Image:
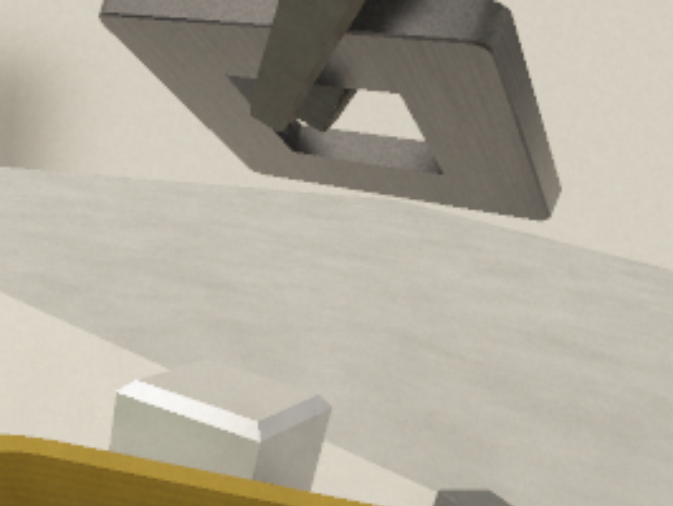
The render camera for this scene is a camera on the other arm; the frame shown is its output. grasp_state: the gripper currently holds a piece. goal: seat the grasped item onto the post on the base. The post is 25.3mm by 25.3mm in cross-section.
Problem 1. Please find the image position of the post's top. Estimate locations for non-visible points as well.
(229, 387)
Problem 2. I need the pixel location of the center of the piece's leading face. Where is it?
(338, 126)
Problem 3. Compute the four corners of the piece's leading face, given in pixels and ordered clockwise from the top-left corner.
(90, 13), (491, 44), (552, 224), (252, 173)
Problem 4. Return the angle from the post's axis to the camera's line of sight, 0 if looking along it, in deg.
73.8°
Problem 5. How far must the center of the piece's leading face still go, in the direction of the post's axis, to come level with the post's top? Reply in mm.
37.2 mm
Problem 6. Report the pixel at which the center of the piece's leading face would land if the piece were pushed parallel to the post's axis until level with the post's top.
(282, 377)
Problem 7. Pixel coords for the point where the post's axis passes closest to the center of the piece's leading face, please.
(281, 120)
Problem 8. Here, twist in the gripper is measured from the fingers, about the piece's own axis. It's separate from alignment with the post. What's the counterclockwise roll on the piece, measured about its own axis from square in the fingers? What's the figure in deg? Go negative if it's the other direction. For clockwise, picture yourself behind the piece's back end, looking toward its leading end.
-9.6
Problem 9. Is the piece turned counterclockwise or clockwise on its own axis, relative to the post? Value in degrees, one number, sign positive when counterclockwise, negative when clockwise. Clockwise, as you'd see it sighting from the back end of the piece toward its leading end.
-2.3
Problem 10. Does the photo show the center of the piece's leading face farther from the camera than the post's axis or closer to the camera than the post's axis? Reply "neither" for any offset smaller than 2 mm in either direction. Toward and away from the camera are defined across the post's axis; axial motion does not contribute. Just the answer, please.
Farther
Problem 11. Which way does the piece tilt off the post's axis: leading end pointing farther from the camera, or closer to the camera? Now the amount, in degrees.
Closer, 19.3°
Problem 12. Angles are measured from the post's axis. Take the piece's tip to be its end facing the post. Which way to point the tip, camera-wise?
Away from the camera.
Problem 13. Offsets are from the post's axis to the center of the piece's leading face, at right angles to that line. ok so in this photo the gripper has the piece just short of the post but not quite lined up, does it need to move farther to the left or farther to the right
farther to the left
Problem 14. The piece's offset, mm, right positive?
8.0 mm
